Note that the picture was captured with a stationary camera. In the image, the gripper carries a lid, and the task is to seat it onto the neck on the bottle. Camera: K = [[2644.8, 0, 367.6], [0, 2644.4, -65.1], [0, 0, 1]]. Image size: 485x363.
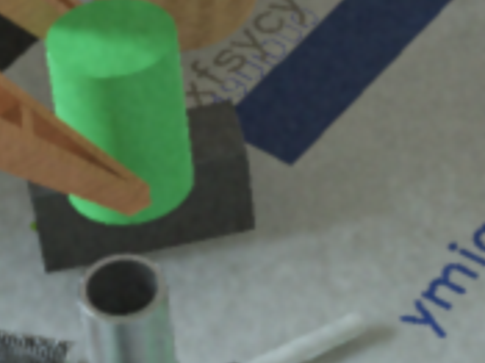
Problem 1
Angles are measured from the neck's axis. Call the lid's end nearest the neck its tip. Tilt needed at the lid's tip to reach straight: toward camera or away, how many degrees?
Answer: Away, 8°
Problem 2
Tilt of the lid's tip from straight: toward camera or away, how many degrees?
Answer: Toward, 8°
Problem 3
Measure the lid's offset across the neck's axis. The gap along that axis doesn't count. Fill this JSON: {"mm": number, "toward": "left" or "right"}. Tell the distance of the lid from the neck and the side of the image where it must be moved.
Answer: {"mm": 3.7, "toward": "left"}
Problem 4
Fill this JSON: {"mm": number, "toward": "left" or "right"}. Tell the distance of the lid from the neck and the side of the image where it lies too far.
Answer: {"mm": 3.7, "toward": "right"}
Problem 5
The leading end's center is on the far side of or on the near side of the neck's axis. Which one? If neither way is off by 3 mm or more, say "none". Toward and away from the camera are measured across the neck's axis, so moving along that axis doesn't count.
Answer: none
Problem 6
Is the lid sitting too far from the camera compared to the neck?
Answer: Yes
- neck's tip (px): (122, 287)
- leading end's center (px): (130, 183)
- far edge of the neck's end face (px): (117, 253)
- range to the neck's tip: 42.7 cm
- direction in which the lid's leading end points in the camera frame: [0.05, 0.81, 0.58]
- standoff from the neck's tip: 22.0 mm
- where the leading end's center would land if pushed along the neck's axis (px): (144, 275)
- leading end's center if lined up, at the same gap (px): (107, 195)
